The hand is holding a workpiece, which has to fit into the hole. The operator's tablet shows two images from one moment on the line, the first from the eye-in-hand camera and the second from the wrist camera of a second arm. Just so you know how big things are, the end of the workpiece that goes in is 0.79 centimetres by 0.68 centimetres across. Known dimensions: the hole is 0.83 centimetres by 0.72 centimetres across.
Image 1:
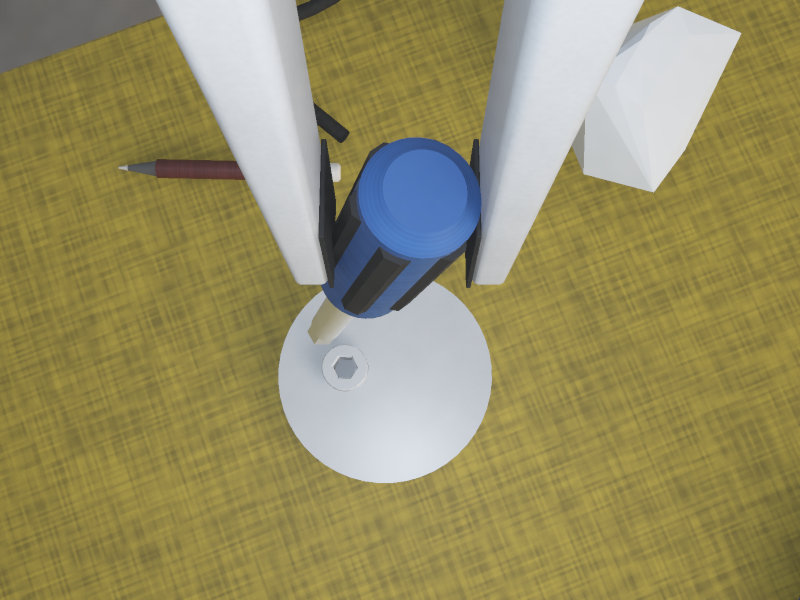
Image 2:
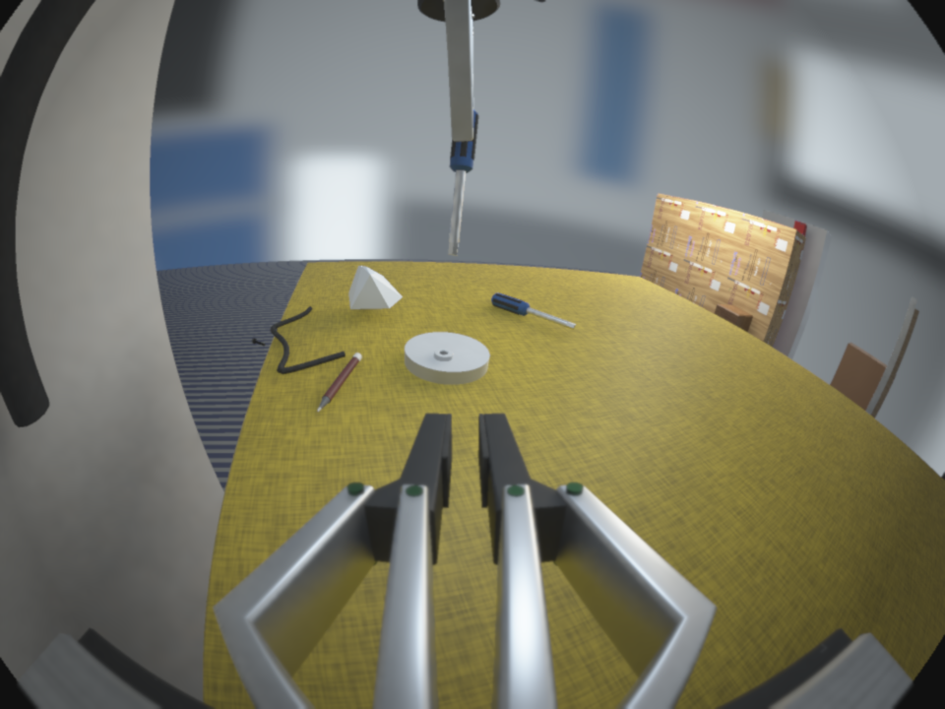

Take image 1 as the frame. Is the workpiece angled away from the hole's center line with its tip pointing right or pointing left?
Left
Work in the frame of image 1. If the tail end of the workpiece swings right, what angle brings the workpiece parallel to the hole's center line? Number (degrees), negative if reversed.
-12
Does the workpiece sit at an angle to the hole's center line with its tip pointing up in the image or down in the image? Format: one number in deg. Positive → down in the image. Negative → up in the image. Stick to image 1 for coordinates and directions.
2
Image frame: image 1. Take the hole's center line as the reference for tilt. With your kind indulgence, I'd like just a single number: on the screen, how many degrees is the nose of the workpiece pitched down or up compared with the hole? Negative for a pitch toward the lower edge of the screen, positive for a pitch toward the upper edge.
-2°
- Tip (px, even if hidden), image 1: [321, 332]
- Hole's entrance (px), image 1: [344, 366]
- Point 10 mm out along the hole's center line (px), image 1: [342, 364]
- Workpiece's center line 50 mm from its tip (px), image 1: [349, 294]
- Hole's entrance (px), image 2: [443, 352]
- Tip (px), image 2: [452, 255]
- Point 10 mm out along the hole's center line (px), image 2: [444, 342]
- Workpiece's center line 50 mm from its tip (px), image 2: [458, 192]
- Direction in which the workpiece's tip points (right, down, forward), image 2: [-0.09, 0.97, 0.23]
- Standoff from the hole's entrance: 86 mm
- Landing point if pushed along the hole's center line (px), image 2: [442, 352]
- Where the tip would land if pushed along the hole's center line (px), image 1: [343, 365]
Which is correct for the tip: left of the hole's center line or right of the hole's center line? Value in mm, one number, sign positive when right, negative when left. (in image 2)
-1
